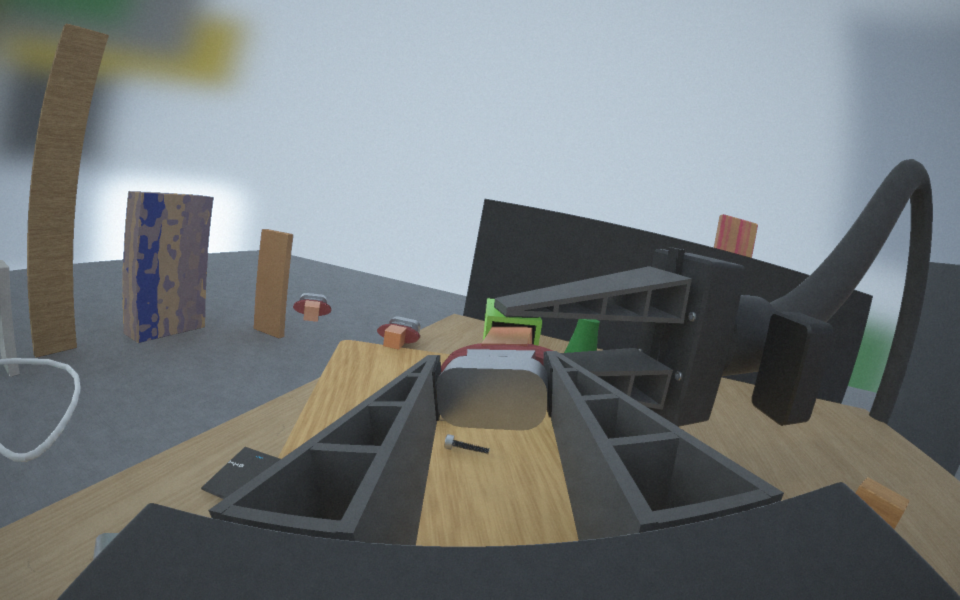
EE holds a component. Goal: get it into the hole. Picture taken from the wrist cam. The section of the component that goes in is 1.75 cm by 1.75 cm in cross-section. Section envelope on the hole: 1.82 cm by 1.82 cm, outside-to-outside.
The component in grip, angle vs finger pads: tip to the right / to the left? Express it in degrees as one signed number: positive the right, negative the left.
+10

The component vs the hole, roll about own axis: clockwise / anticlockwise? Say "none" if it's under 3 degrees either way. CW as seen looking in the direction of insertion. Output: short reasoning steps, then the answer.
Across its tip, its midline runs from (493, 345) to (530, 346)
Matched to the hole, that would run from (493, 343) to (530, 348)
So it's rolled about 8° anticlockwise
Answer: anticlockwise

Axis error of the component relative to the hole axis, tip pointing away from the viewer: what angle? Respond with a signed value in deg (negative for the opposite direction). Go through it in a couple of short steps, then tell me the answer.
Tip at (512, 346)
50 mm back along its center line: (494, 389)
If it were straight, that would be at (520, 394)
The difference has a component of 8.7 px toward the viewer
At about 2.71 px/mm, that's 8.7 / 2.71 = 3.2 mm
Its tail end leans asin(3.2 / 50) = 4° that way, so its tip points away from the viewer
Answer: +4

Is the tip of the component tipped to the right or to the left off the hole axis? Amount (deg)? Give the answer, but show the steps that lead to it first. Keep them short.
Tip at (512, 346)
50 mm back along its center line: (494, 389)
If it were straight, that would be at (520, 394)
The difference has a component of 24.7 px to the left
At about 3.01 px/mm, that's 24.7 / 3.01 = 8.2 mm
Its tail end leans asin(8.2 / 50) = 9° that way, so its tip points to the right
Answer: right, 9 degrees
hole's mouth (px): (511, 344)
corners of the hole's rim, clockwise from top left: (493, 323), (534, 327), (528, 365), (489, 361)
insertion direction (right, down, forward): [0.02, -0.22, 0.98]
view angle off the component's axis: 18 degrees
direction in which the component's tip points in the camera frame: [0.19, -0.18, 0.97]
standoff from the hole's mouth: 2.4 mm
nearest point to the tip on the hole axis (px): (511, 346)
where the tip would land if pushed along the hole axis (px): (511, 344)
